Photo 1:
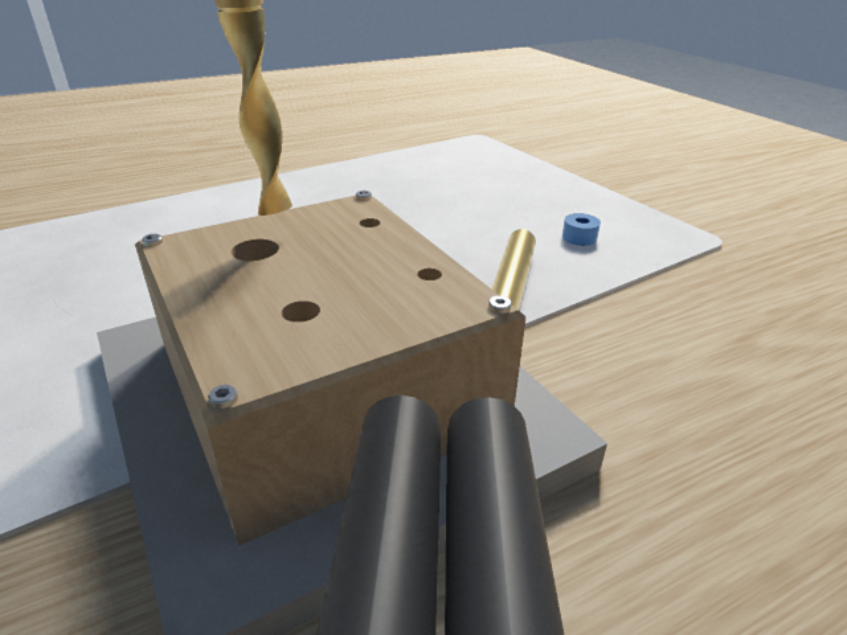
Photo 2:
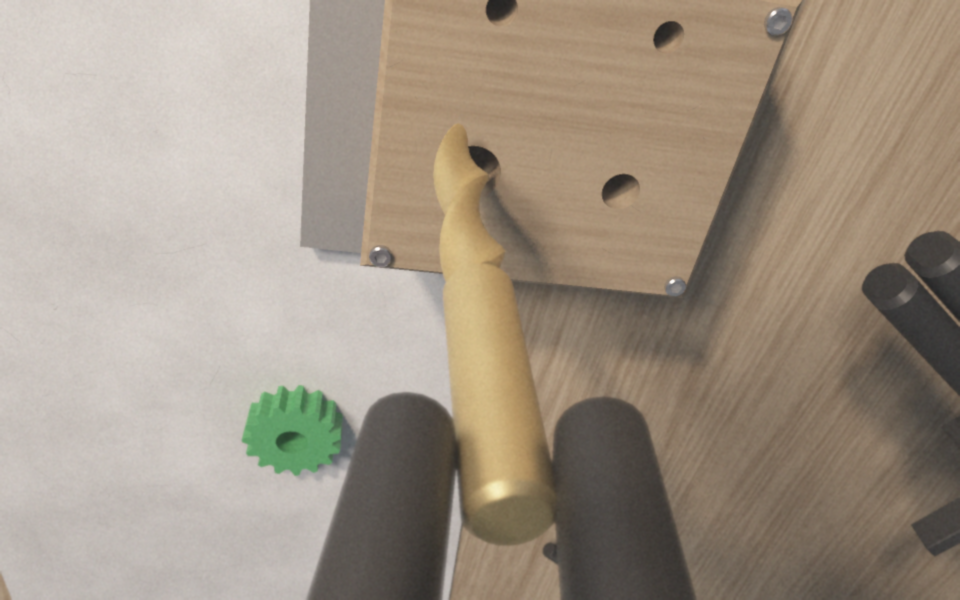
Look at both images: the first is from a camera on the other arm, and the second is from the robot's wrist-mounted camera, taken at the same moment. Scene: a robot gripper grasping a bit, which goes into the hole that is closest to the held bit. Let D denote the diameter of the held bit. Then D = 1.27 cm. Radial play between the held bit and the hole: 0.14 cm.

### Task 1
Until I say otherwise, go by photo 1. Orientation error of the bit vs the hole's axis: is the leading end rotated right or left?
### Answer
right
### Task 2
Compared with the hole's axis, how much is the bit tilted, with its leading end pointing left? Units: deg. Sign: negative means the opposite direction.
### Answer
-2
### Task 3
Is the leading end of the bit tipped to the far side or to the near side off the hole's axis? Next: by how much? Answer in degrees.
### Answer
1 deg to the far side
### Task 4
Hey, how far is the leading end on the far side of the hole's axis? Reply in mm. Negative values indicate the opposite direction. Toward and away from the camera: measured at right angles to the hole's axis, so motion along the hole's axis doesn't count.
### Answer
+8.8
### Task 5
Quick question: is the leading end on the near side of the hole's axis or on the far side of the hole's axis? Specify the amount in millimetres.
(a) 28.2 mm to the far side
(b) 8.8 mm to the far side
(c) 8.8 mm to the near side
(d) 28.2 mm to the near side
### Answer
b
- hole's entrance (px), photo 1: [255, 249]
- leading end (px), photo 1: [275, 209]
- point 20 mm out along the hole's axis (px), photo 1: [245, 192]
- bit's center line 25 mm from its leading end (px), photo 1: [262, 136]
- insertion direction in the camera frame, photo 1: [-0.01, 0.83, 0.56]
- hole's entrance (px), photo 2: [472, 173]
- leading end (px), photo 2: [456, 147]
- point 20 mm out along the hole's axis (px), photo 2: [478, 207]
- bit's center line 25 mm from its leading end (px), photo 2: [463, 195]
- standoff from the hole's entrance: 9.4 mm
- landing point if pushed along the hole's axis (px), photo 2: [454, 133]
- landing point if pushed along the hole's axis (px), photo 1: [278, 235]
